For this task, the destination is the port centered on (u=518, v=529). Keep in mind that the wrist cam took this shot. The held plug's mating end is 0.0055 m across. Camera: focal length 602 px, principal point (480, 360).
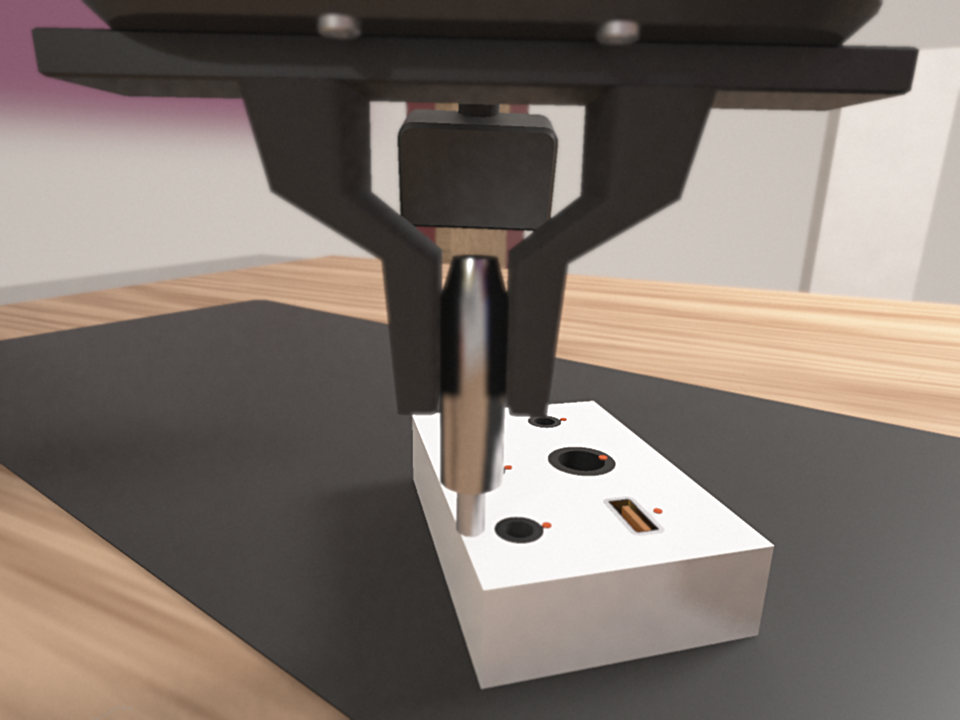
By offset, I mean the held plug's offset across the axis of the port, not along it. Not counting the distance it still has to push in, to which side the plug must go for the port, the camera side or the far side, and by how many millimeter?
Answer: To the far side, 5.2 mm.
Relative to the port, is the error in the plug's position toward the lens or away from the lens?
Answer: Toward the lens
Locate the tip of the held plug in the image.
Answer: (470, 532)
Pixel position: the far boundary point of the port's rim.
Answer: (518, 521)
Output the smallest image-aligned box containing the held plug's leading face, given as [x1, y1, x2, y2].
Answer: [460, 526, 480, 537]
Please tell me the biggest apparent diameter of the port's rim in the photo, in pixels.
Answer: 31
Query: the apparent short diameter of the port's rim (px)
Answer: 17
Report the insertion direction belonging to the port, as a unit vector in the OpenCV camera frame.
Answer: [-0.02, 0.96, 0.28]
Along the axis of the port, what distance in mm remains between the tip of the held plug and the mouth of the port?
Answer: 2.3 mm
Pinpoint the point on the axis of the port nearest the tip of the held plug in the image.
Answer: (519, 519)
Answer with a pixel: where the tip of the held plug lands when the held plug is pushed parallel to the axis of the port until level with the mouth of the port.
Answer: (470, 542)
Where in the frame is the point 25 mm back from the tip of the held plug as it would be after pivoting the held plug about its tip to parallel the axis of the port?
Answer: (472, 406)
